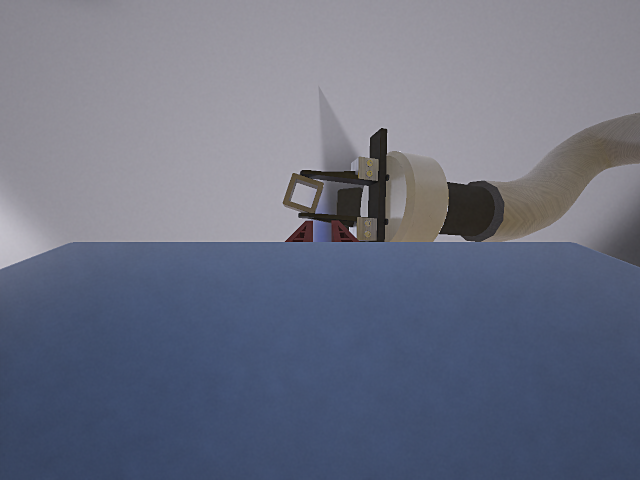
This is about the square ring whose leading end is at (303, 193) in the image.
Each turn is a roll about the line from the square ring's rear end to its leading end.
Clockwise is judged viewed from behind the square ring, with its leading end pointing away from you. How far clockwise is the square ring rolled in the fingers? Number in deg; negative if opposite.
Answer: -16
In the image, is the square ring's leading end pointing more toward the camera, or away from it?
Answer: Toward
